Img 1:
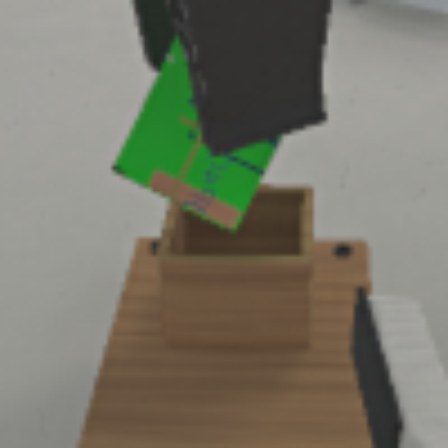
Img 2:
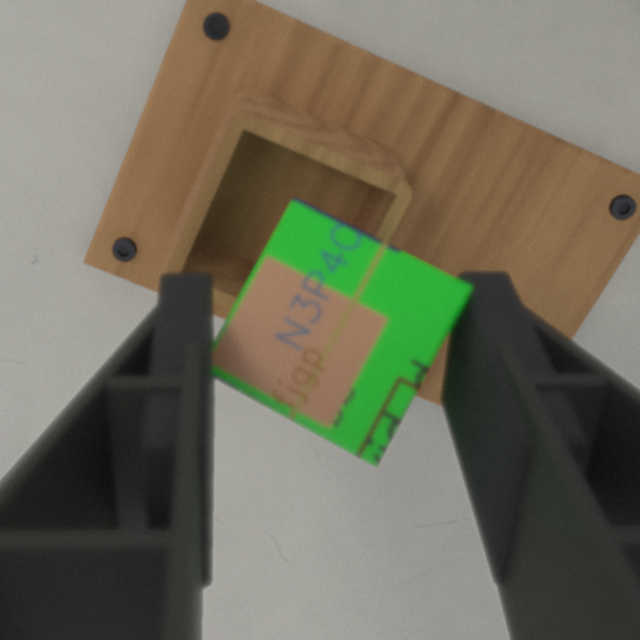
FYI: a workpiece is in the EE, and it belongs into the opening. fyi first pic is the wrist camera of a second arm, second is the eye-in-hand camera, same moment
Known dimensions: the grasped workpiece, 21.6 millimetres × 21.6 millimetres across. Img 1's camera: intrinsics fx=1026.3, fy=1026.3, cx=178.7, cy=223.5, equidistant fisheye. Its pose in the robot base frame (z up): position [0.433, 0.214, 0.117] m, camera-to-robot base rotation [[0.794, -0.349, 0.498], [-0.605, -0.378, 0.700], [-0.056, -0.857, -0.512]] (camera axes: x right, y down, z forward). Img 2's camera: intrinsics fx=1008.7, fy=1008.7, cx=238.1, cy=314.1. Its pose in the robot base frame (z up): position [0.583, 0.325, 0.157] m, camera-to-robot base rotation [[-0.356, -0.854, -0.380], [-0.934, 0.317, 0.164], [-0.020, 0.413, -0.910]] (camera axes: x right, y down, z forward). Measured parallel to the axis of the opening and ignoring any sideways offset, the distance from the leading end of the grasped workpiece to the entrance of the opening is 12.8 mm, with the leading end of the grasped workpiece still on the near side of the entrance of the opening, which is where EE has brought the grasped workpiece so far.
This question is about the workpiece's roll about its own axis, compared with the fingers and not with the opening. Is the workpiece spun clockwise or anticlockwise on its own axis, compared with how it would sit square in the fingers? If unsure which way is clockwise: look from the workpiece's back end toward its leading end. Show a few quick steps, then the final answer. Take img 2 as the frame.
Across its leading end, its midline runs from [272, 320] to [414, 395]
Square in the fingers, that would run from [263, 359] to [423, 355]
So it's rolled about 29° clockwise
So: Clockwise
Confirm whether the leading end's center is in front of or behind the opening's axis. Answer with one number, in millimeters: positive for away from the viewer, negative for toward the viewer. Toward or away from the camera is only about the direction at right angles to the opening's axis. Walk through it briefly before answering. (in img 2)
Img 2: leading end at [342, 357], opening at [286, 235]
Img 1: leading end at [179, 191], opening at [238, 220]
Let g be the gap along the axis, d the offset away from img 2's camera, and s the offset to the right in img 2
s ≈ 5.7 mm
In img 2 it looks 17.0 mm out along the axis: 0.34 g + 0.94 d - 0.05 s = 17.0
In img 1 it looks 5.2 mm out along the axis: 0.86 g - 0.23 d - 0.46 s = 5.2
Solving: g = 12.8 mm, d = 13.8 mm
So: 13.8
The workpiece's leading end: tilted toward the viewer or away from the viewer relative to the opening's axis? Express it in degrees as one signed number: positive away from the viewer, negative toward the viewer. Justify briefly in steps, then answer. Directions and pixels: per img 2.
Leading end at [342, 357]
20 mm back along its center line: [337, 339]
If it were straight, that would be at [355, 434]
The difference has a component of 82.6 px toward the viewer
At about 7.51 px/mm, that's 82.6 / 7.51 = 11.0 mm
Its back end leans asin(11.0 / 20) = 33° that way, so its leading end points away from the viewer
So: 33
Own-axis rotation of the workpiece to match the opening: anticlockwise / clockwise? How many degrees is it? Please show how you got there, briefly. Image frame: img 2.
Across its leading end, its midline runs from [272, 320] to [414, 395]
Matched to the opening, that would run from [270, 324] to [416, 391]
So it's rolled about 3° clockwise
So: Anticlockwise, 3°
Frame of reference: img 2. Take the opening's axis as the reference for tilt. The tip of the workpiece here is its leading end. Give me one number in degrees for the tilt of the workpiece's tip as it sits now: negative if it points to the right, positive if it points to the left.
-2°
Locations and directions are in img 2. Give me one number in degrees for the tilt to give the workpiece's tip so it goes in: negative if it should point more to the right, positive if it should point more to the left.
+2°
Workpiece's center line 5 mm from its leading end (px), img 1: [192, 164]
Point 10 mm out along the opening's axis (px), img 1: [237, 172]
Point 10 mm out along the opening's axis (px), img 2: [287, 261]
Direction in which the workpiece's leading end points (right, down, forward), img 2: [0.13, 0.15, 0.98]
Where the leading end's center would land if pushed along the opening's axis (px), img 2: [336, 318]
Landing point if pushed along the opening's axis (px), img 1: [183, 255]
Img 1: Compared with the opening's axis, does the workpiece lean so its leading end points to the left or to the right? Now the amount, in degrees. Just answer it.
Left, 29°
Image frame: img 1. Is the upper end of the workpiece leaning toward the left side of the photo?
No
